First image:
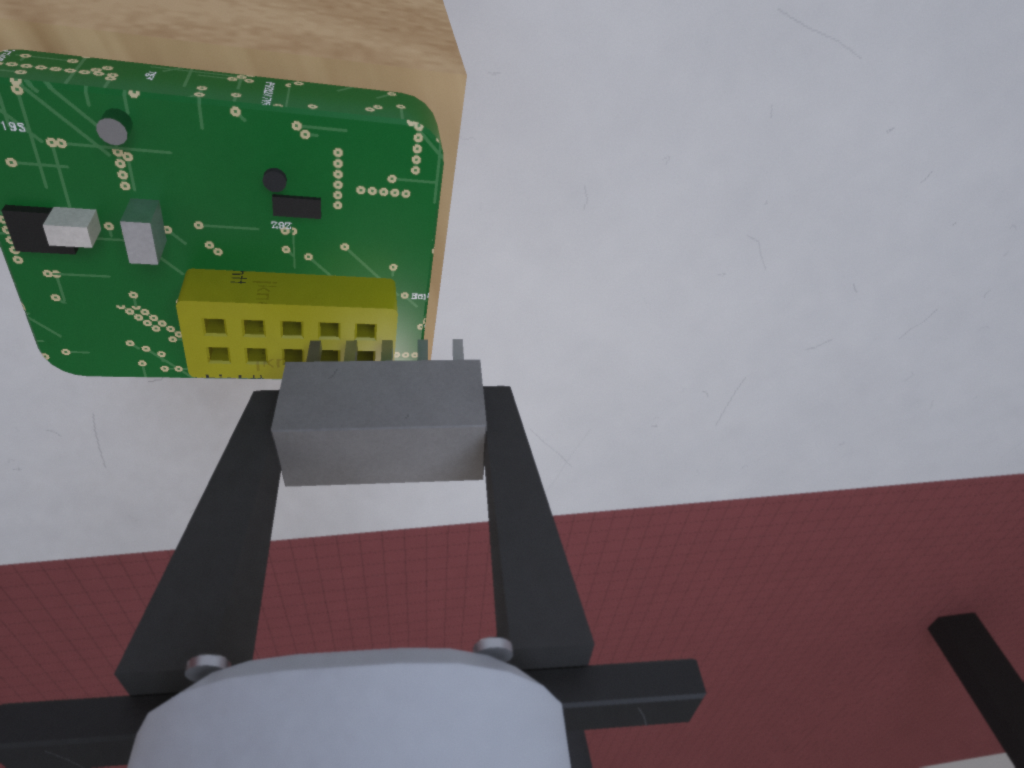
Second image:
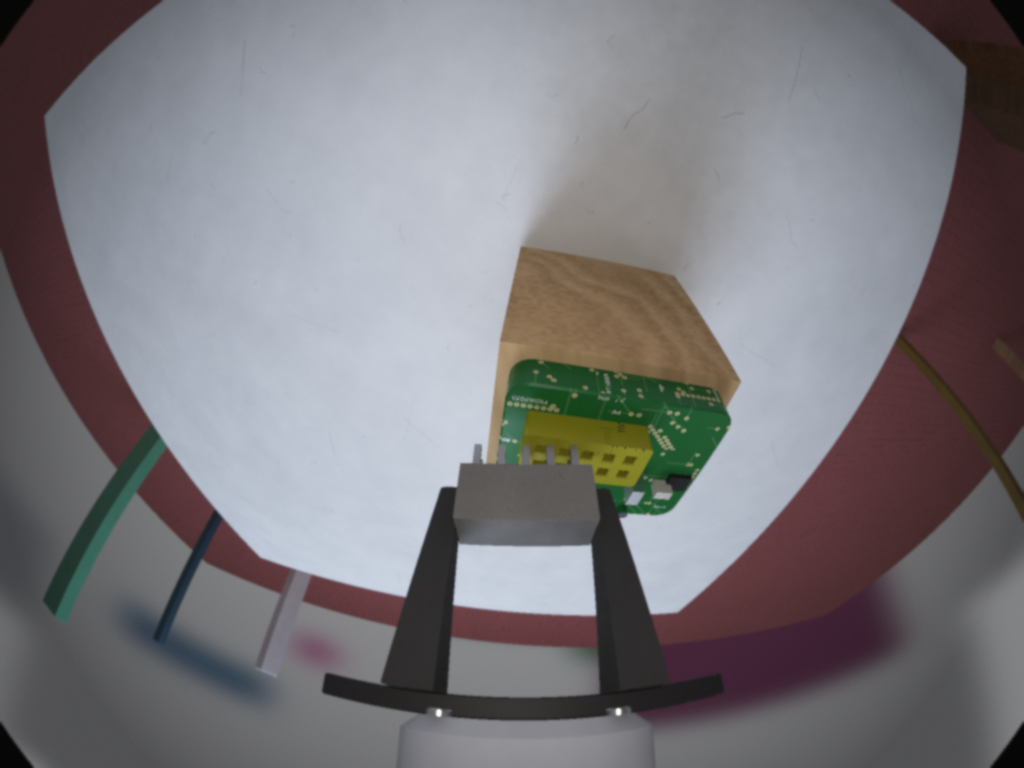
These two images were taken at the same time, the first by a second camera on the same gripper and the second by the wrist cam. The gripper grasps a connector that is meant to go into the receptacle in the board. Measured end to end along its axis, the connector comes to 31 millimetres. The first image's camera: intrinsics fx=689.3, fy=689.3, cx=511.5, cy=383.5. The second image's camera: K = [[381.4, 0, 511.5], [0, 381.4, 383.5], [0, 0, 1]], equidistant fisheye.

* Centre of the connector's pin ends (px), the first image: [388, 357]
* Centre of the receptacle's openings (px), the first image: [292, 343]
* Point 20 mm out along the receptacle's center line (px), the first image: [286, 406]
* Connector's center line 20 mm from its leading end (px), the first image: [385, 418]
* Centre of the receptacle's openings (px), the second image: [584, 463]
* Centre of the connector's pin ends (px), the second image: [525, 454]
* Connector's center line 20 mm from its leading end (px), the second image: [525, 503]
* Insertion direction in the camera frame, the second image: [0.09, -0.62, 0.78]
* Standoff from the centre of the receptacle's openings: 1 mm
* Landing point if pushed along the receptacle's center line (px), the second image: [525, 451]
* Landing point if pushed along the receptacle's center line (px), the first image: [388, 353]

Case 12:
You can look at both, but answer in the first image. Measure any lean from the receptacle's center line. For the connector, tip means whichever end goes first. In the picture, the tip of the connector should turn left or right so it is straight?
left

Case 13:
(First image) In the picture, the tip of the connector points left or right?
right

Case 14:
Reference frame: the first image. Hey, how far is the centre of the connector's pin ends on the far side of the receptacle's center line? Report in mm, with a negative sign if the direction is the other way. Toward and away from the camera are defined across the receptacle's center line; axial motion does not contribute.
2

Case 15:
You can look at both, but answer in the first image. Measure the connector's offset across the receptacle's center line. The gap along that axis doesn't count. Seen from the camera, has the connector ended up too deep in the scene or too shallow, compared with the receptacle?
Too deep

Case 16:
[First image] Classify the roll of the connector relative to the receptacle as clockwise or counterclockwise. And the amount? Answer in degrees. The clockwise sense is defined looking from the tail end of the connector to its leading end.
6° counterclockwise

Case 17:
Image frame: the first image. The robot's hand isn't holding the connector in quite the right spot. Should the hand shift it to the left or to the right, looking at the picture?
It should shift it to the left.

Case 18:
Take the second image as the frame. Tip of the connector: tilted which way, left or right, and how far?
4° to the left

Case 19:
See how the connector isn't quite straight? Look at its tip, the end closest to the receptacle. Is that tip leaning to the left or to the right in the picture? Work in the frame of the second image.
Left
